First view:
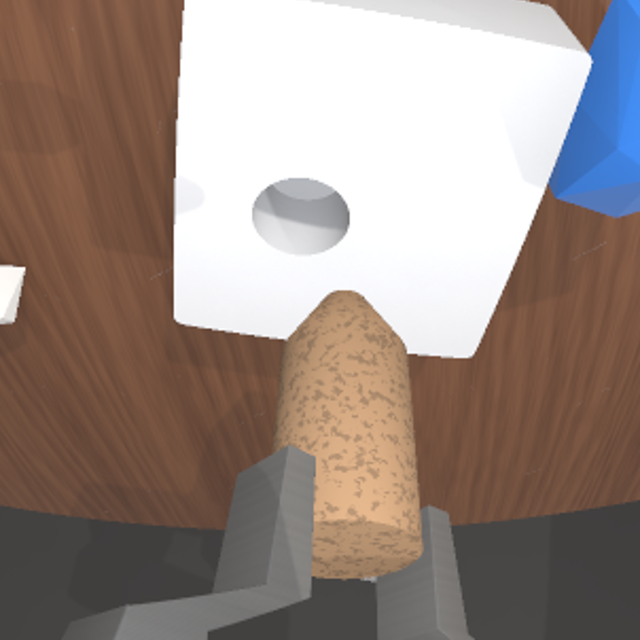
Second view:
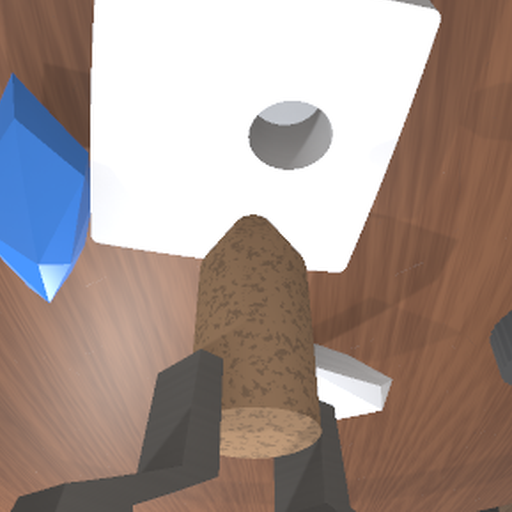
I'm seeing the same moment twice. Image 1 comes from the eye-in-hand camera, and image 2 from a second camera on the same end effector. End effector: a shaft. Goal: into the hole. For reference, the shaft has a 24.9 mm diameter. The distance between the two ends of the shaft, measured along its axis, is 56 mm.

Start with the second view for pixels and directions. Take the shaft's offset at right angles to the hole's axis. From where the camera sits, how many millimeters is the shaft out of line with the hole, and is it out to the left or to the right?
11.8 mm, to the left
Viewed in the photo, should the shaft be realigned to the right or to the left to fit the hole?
Right
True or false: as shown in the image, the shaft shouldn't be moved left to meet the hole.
True
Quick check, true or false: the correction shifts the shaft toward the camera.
True
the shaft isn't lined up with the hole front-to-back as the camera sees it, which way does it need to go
forward, toward the camera
